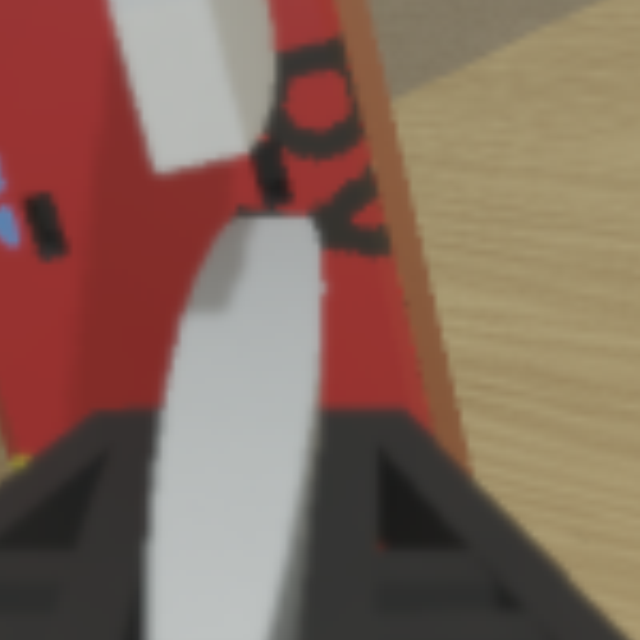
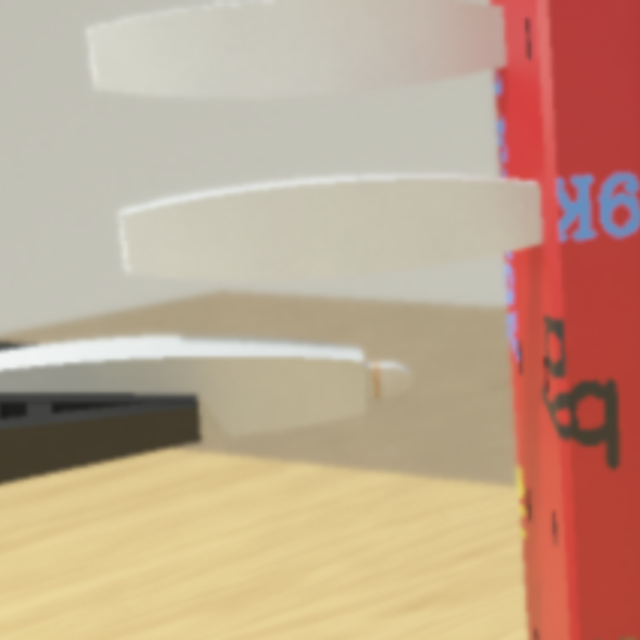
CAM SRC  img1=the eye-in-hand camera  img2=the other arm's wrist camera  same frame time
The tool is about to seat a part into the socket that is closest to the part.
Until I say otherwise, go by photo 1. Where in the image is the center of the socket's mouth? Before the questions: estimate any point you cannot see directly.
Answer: [271, 174]

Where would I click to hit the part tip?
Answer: [277, 244]

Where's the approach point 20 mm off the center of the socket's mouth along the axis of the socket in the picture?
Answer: [278, 283]

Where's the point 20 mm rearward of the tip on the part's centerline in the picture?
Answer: [259, 372]

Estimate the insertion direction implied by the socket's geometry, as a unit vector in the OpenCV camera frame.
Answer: [-0.06, -0.42, 0.90]

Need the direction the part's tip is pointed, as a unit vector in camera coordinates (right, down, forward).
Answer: [0.00, -0.41, 0.91]

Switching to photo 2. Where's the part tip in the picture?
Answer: [411, 378]

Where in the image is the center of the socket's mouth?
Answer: [546, 375]

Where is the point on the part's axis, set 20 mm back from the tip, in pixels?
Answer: [243, 385]

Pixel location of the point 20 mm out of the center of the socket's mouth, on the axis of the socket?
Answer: [385, 389]

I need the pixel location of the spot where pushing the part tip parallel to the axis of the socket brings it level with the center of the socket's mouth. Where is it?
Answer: [546, 366]

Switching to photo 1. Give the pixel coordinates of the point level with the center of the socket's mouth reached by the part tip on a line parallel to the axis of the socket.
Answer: [272, 156]

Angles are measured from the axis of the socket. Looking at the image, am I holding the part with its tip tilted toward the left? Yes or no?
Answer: No

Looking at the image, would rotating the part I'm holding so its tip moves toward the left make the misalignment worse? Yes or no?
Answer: No

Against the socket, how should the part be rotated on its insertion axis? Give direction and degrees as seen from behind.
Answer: Anticlockwise 15°

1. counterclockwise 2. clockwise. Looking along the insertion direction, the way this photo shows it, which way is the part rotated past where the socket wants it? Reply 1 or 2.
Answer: 2

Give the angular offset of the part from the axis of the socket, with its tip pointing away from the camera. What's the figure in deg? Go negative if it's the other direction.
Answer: +1

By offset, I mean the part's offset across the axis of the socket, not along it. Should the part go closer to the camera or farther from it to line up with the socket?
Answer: Farther

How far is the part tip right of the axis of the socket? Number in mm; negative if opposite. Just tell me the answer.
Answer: 0

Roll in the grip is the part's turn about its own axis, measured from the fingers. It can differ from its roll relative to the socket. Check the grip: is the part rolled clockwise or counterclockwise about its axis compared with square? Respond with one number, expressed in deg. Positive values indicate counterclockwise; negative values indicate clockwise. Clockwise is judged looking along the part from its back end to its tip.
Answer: -3
